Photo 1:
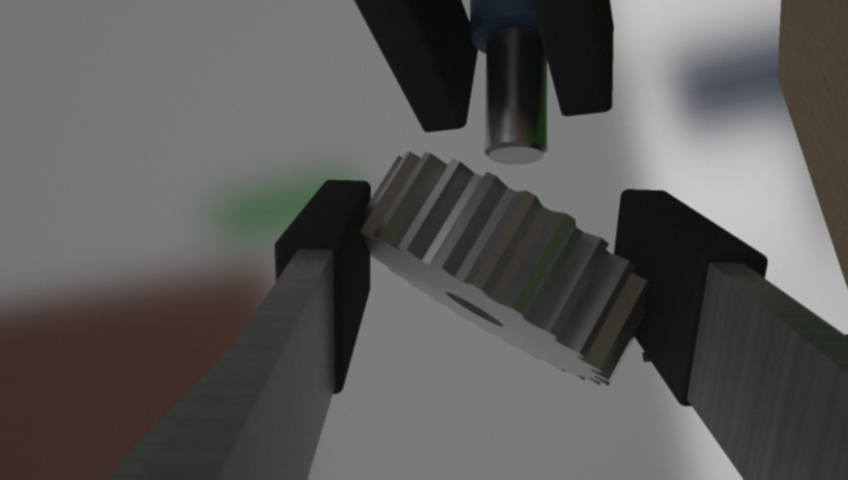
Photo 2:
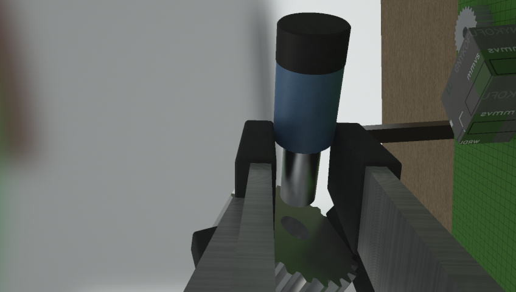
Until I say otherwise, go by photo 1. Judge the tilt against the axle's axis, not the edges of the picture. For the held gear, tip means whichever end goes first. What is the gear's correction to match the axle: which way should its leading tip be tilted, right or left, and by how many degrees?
Left, 29 degrees

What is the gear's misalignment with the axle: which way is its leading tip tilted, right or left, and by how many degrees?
Right, 29 degrees

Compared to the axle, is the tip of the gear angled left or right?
Right.
